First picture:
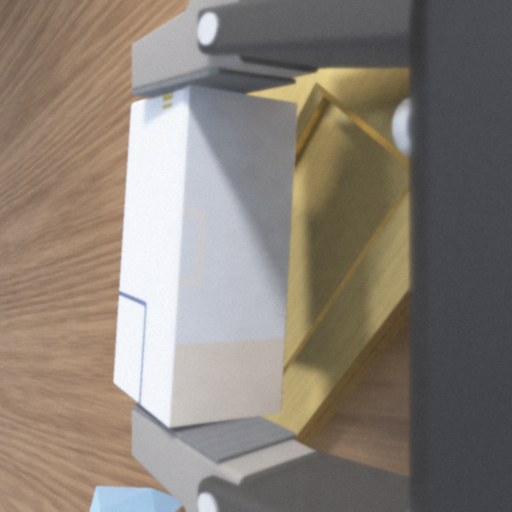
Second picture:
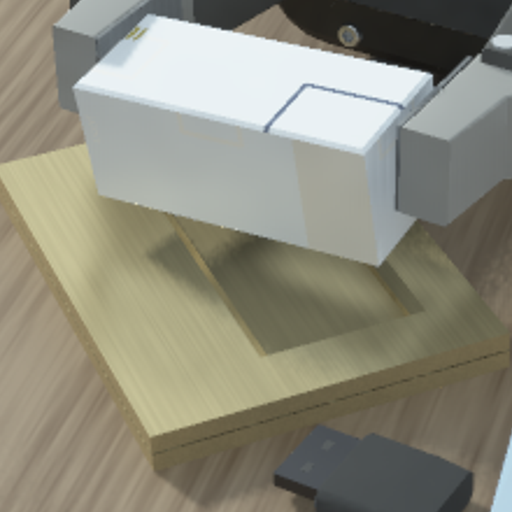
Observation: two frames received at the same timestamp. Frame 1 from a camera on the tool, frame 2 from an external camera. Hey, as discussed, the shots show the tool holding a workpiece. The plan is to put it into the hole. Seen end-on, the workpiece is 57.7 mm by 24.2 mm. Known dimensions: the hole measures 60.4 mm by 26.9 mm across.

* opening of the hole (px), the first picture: (288, 249)
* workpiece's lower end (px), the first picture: (254, 250)
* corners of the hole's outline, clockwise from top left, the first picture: (317, 94), (408, 173), (263, 390), (208, 301)
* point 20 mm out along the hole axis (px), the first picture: (212, 254)
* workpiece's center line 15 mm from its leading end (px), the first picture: (190, 248)
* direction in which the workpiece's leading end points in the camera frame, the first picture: [0.89, 0.07, 0.45]
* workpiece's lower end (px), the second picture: (269, 193)
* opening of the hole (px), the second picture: (273, 236)
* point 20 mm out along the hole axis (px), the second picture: (268, 142)
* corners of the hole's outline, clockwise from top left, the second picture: (147, 171), (279, 138), (411, 307), (267, 347)
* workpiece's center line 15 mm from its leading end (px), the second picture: (257, 123)
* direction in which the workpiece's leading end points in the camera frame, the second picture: [0.11, 0.72, 0.68]
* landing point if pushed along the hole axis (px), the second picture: (271, 236)
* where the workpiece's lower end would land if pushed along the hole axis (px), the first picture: (288, 248)
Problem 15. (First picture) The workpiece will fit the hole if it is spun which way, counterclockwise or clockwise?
clockwise
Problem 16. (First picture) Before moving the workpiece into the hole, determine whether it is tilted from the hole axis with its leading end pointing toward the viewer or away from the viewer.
toward
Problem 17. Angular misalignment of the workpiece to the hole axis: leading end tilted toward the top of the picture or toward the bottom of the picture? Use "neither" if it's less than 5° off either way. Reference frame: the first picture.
neither
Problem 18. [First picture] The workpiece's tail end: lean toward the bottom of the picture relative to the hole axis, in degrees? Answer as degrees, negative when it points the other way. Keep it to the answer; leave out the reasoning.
-4
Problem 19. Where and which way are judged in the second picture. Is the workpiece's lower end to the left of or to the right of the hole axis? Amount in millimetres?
0.3 mm left
